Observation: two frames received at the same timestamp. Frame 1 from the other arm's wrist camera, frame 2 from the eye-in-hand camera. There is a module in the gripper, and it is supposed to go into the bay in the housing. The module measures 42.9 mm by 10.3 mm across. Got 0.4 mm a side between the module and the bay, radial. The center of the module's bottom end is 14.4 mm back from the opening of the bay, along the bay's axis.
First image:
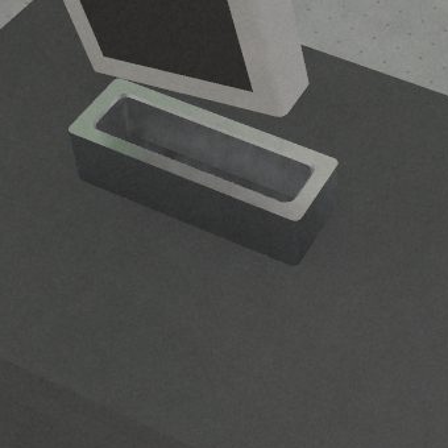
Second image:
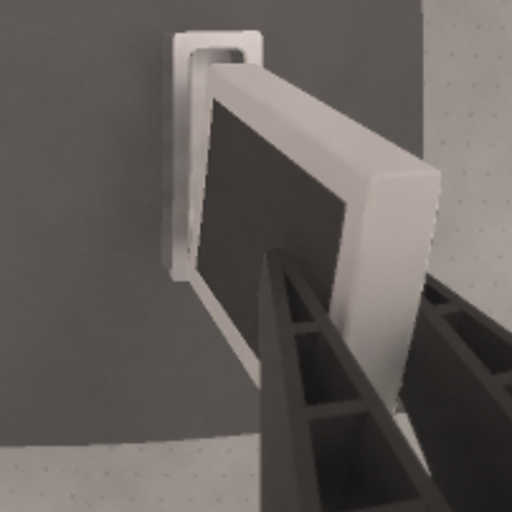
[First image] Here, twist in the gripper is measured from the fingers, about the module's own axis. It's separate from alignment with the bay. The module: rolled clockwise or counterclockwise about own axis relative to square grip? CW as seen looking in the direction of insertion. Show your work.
Across its leading end, its midline runs from (108, 55) to (296, 100)
Square in the fingers, that would run from (106, 59) to (298, 97)
So it's rolled about 3° clockwise
So: Clockwise
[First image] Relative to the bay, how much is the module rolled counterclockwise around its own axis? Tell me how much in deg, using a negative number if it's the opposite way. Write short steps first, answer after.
Across its leading end, its midline runs from (108, 55) to (296, 100)
Matched to the bay, that would run from (106, 58) to (298, 97)
So it's rolled about 2° clockwise
So: -2
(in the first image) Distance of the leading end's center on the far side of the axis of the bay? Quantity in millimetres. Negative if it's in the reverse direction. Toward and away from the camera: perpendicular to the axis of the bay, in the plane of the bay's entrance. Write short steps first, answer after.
The first image: leading end at (198, 77), bay at (202, 145)
The second image: leading end at (223, 176), bay at (218, 158)
Let g be the gap along the axis, d the offset away from the first image's camera, and s the offset to the right in the first image
s ≈ 0.2 mm
In the first image it looks 12.4 mm out along the axis: 0.73 g + 0.69 d = 12.4
In the second image it looks 2.4 mm across the axis (down is positive): 0.9 d - 0.43 s = 2.4
Solving: g = 14.4 mm, d = 2.8 mm
So: 2.8
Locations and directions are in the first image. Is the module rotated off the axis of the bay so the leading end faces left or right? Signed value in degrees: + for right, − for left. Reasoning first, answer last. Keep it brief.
Leading end at (198, 77)
10 mm back along its center line: (183, 32)
If it were straight, that would be at (194, 31)
The difference has a component of 11.6 px left
At about 5.74 px/mm, that's 11.6 / 5.74 = 2.0 mm
Its back end leans asin(2.0 / 10) = 12° that way, so its leading end points right
So: 12
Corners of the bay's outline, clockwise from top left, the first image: (122, 92), (315, 165), (289, 203), (91, 125)
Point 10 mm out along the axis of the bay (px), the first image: (199, 105)
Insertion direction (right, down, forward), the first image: [-0.04, 0.58, 0.82]
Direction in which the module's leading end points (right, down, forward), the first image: [0.16, 0.57, 0.81]
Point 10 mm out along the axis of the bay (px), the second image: (230, 164)
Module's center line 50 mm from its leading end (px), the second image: (338, 294)
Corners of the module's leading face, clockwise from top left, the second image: (209, 65), (257, 65), (234, 276), (188, 279)
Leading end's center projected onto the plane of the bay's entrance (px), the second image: (206, 165)
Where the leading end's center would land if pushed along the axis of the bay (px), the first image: (202, 135)
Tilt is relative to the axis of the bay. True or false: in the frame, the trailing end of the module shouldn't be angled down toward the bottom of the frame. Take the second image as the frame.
True
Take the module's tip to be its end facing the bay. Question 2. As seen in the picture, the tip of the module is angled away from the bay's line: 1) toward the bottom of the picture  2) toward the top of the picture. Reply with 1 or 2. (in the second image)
2
